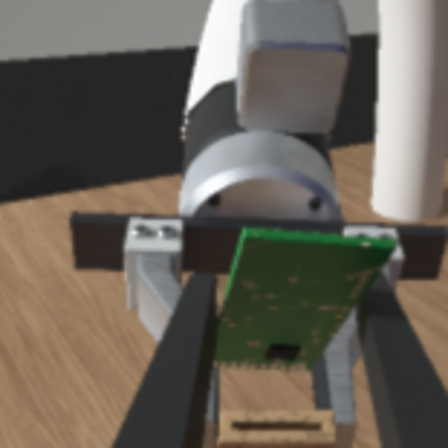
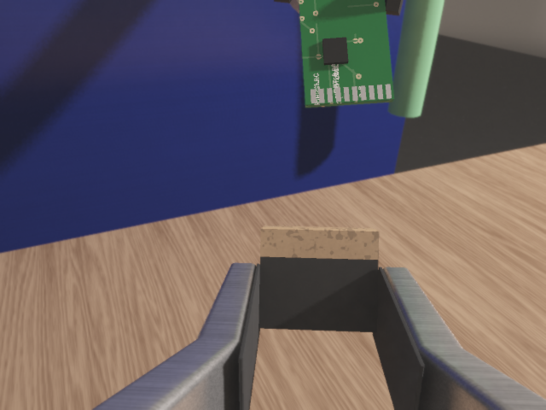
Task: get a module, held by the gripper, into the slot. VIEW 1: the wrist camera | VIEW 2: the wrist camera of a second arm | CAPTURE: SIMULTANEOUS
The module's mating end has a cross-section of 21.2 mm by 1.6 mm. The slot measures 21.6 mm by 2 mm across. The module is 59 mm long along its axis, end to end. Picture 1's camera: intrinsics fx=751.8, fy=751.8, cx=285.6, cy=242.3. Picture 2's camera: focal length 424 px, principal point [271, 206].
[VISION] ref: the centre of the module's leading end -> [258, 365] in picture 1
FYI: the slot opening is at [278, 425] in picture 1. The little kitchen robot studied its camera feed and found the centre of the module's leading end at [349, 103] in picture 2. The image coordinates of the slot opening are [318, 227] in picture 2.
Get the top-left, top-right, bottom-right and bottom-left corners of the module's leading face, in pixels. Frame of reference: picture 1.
[206, 359], [309, 364], [309, 372], [206, 367]
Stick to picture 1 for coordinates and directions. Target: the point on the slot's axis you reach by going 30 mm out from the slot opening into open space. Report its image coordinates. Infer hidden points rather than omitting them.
[291, 370]
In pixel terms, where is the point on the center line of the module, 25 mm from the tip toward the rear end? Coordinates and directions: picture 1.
[279, 323]
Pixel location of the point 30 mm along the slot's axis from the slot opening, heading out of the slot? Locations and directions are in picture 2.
[321, 104]
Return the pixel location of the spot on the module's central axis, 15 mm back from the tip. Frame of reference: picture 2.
[344, 46]
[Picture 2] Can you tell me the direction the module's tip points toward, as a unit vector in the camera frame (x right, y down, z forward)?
[0.05, 0.99, -0.15]
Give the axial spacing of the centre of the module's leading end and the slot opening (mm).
30.1
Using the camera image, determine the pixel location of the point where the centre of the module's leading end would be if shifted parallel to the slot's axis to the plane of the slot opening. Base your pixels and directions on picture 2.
[346, 228]
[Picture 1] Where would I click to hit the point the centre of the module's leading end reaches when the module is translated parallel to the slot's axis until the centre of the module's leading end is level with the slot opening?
[250, 421]
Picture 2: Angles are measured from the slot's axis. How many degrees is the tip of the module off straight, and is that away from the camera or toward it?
8.1°, toward the camera
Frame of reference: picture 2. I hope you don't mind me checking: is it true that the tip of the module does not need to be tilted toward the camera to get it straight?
Yes
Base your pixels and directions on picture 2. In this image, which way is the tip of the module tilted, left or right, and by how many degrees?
Right, 5.2 degrees
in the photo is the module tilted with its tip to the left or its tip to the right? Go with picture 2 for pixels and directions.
right
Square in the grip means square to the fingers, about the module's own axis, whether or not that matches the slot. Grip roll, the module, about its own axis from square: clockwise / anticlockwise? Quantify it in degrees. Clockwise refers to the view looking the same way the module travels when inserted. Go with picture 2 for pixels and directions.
1.3° clockwise
